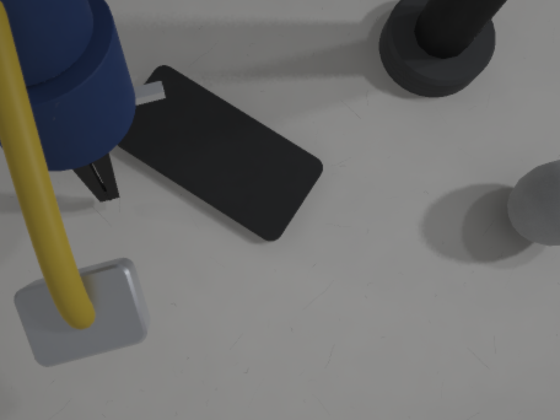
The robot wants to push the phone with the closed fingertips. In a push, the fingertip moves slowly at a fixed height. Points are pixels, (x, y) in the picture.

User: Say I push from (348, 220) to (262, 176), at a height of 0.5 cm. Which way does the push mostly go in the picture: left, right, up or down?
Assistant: left

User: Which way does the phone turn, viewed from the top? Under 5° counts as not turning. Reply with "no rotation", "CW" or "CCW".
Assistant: no rotation
